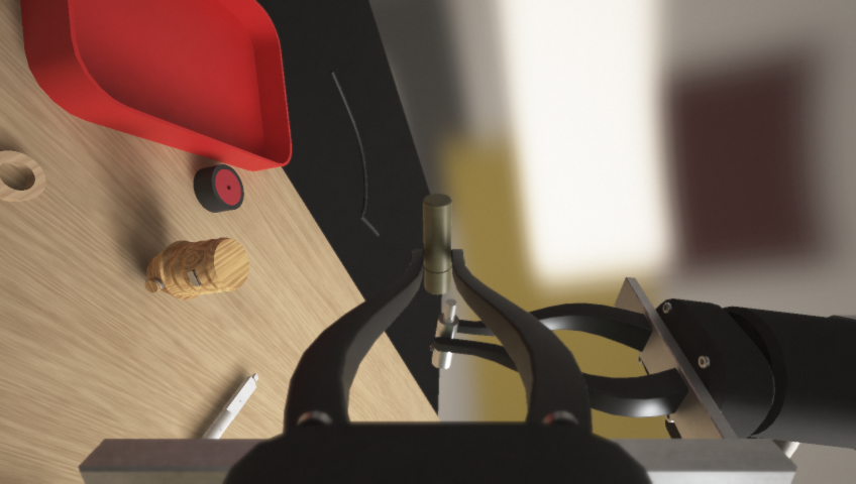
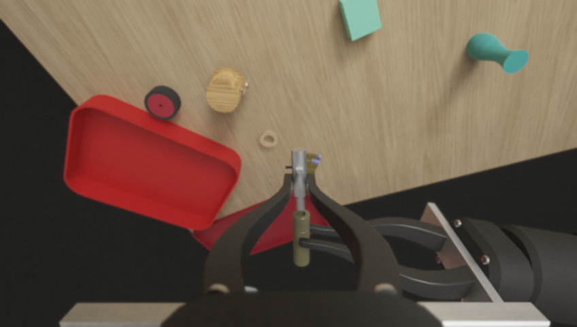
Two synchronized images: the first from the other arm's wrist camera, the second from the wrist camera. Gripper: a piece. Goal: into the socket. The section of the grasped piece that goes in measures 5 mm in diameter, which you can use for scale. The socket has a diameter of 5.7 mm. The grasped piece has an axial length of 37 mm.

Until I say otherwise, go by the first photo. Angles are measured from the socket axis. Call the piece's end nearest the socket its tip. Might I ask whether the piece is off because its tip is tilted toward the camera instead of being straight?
Yes
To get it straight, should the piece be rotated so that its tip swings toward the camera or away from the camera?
Away from the camera
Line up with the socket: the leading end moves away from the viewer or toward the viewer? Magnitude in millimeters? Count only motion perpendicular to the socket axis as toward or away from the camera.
0.1 mm toward
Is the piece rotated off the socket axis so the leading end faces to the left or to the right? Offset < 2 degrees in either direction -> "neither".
Right
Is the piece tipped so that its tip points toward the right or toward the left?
Its tip points toward the right.
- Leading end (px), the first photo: [451, 302]
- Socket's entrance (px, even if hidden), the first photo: [437, 287]
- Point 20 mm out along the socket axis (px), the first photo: [437, 323]
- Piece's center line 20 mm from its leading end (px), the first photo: [445, 335]
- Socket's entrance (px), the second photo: [301, 213]
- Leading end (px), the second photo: [300, 208]
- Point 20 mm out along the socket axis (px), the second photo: [300, 186]
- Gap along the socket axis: 8.1 mm
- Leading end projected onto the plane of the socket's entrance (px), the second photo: [300, 219]
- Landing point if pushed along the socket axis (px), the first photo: [451, 287]
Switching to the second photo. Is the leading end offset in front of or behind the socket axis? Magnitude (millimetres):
5.9 mm in front
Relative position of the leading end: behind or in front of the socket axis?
In front
